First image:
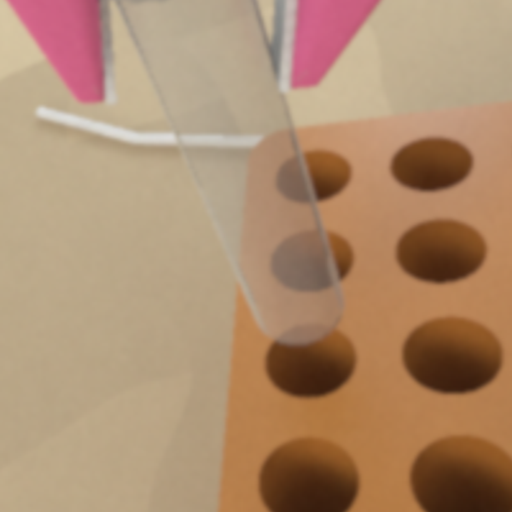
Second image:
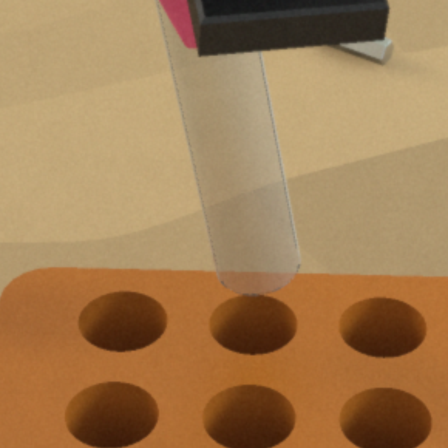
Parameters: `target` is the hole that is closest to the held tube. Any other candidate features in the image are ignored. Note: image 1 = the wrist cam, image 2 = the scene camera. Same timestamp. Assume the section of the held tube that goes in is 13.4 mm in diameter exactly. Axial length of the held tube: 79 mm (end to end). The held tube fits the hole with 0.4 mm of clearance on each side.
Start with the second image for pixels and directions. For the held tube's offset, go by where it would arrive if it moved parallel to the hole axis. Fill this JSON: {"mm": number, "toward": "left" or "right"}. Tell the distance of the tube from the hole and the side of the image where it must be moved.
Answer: {"mm": 0.9, "toward": "left"}
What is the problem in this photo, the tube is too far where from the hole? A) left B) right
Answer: B
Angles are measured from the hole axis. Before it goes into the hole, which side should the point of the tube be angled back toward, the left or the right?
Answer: It should be angled back toward the left.
